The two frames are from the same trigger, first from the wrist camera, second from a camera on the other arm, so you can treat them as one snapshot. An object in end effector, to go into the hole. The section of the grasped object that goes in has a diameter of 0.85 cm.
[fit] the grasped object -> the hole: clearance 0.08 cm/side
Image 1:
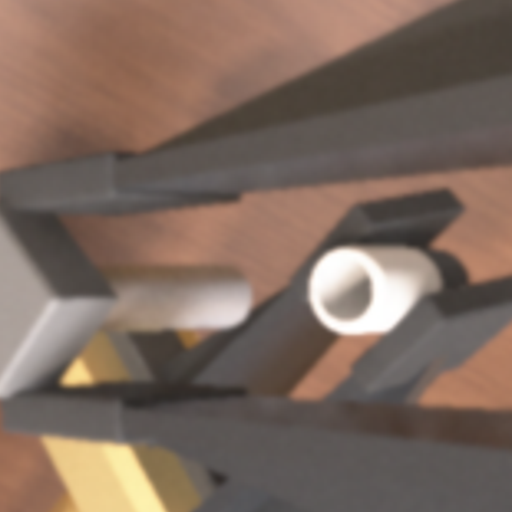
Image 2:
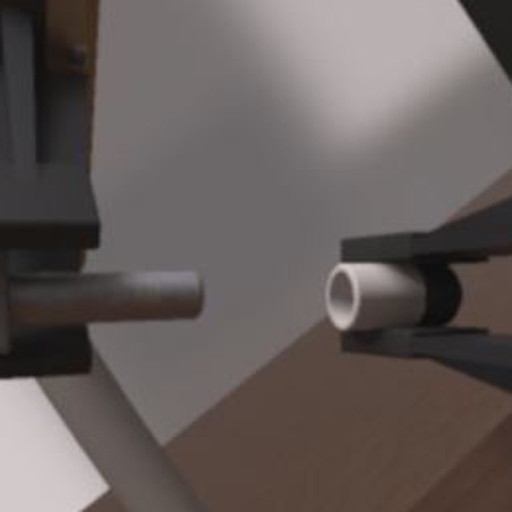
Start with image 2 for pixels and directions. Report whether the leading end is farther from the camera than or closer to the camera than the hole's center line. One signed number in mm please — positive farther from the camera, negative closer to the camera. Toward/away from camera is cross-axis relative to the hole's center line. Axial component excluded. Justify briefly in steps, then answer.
Image 2: leading end at x=199, y=295, hole at x=341, y=297
Image 1: leading end at x=230, y=294, hole at x=344, y=290
Let g be the gap along the axis, d the offset away from image 2's camera, and s the offset downward in image 2
s ≈ -1.2 mm
In image 2 it looks 24.6 mm out along the axis: 0.88 g + 0.47 d = 24.6
In image 1 it looks 14.4 mm out along the axis: 0.59 g - 0.65 d + 0.48 s = 14.4
Solving: g = 27.1 mm, d = 1.6 mm
So: +1.6

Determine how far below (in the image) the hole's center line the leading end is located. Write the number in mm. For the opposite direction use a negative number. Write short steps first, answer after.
Leading end at x=199, y=295, hole at x=341, y=297
Gap along the axis ≈ 27.1 mm
Pushed straight in, it lands at x=337, y=291
Its miss has a component of 6.3 px up in the image
Scale that way ≈ 5.32 px/mm
Offset = 6.3 / 5.32 = 1.2 mm
So: -1.2

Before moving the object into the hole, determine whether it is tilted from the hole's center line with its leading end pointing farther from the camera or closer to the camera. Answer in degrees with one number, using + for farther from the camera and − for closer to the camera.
-1

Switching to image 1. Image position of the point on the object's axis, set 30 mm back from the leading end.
x=63, y=298

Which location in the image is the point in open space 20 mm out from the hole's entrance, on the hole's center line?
x=254, y=293

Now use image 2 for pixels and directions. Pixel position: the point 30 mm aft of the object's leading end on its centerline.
x=18, y=299

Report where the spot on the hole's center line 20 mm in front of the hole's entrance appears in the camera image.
x=240, y=300

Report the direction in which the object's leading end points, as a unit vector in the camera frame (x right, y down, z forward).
[0.94, -0.02, 0.34]

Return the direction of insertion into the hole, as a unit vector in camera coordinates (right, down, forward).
[0.93, -0.03, 0.35]

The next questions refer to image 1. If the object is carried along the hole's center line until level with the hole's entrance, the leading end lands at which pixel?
x=355, y=290
